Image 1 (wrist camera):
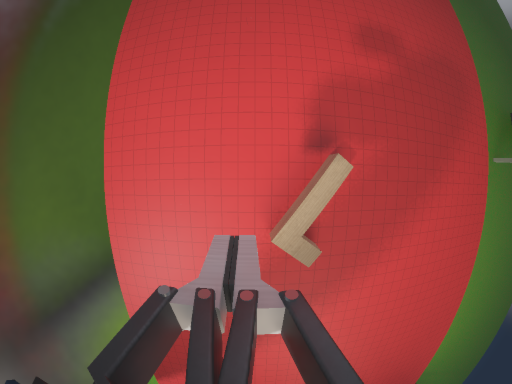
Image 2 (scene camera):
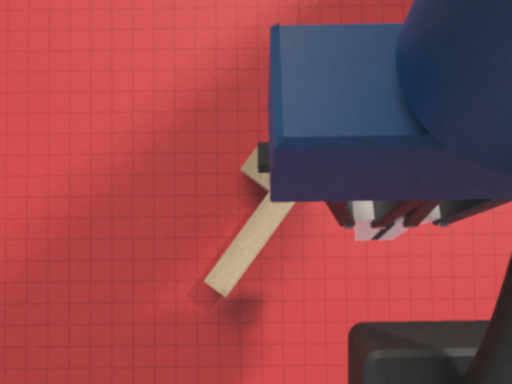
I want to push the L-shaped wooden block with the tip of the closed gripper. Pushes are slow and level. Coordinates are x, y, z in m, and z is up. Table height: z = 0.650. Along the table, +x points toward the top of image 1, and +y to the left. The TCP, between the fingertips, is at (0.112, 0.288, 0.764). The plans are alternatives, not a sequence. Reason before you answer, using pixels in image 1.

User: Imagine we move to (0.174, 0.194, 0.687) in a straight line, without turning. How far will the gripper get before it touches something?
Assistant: Path of the gripper's tip: (235, 250) to (347, 148)
Height above the table: 0.114 m to 0.037 m
Nothing is in the way.
Answer: All the way

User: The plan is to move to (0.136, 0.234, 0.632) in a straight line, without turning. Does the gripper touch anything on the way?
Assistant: Path of the gripper's tip: (235, 250) to (294, 185)
Height above the table: 0.114 m to -0.018 m
After 0.102 m, a finger hits the L-shaped wooden block at (297, 208).
Answer: Yes
